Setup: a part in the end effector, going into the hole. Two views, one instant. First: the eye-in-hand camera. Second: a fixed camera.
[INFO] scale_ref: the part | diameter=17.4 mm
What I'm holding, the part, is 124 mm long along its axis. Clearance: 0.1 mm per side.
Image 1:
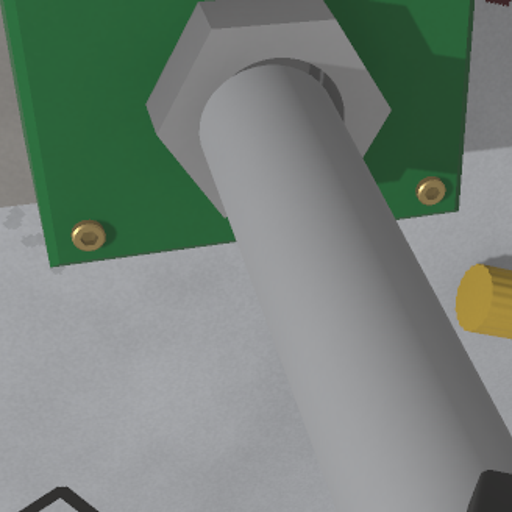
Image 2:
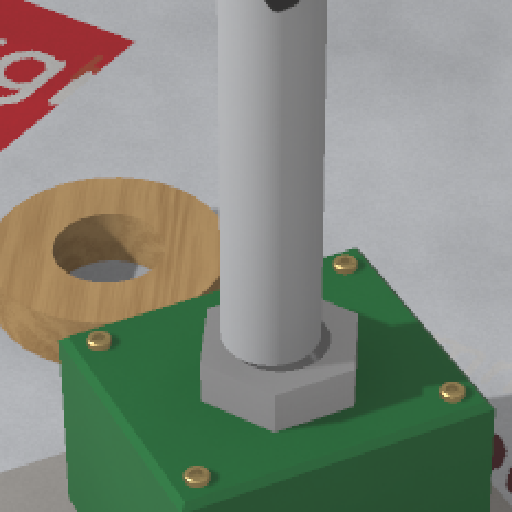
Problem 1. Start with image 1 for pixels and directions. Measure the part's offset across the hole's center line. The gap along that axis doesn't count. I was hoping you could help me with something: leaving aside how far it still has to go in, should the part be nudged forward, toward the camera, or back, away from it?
back
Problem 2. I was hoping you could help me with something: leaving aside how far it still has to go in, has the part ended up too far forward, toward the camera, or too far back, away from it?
forward
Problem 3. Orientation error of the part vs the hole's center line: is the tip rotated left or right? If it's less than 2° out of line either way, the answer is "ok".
ok
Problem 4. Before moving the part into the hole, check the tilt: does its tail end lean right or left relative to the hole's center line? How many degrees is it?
1° left
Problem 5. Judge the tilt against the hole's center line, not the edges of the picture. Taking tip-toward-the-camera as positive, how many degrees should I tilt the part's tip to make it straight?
-2 degrees
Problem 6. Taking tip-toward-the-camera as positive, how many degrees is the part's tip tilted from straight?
2 degrees
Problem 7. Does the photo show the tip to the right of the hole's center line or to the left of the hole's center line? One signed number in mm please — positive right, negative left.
-1.4
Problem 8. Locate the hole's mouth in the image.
(277, 122)
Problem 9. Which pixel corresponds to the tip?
(268, 127)
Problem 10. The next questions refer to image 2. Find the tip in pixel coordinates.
(270, 332)
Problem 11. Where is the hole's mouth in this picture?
(279, 338)
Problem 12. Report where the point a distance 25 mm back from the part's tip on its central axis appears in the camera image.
(271, 217)
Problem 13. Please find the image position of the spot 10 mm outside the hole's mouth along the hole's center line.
(279, 292)
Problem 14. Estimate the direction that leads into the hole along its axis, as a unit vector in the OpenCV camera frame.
[0.00, 0.75, 0.66]
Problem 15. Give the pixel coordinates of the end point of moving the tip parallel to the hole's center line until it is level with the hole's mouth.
(270, 340)
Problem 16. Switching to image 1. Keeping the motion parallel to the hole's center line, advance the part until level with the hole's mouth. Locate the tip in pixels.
(265, 121)
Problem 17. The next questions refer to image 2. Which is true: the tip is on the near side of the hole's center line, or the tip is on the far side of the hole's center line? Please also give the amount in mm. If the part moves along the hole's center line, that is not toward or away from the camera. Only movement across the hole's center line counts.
0.4 mm to the near side
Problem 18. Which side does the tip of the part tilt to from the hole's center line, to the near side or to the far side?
Far side
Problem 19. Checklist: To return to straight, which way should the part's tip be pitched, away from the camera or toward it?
The tip should be pitched 2° toward the camera.
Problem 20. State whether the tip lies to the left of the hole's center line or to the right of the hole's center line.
Left
